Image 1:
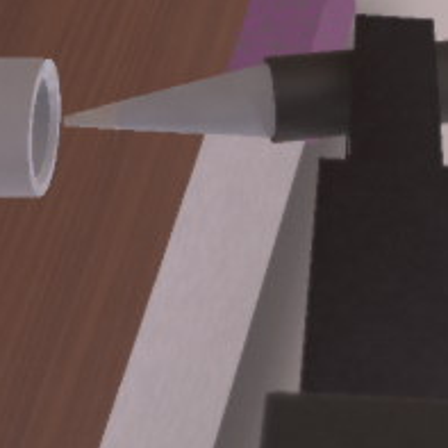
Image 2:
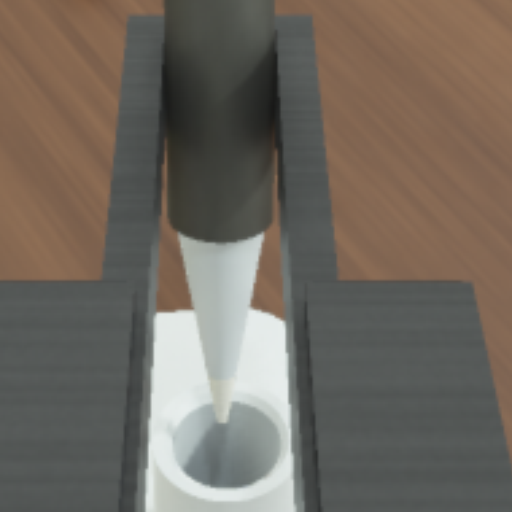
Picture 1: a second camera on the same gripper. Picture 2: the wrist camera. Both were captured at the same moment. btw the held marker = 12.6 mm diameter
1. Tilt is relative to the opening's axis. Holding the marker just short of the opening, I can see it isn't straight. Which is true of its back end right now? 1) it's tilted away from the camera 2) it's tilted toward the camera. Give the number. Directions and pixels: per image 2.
1
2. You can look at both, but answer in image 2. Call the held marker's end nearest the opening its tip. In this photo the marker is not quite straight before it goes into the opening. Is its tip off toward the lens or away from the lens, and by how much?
Toward the lens, 10.4°
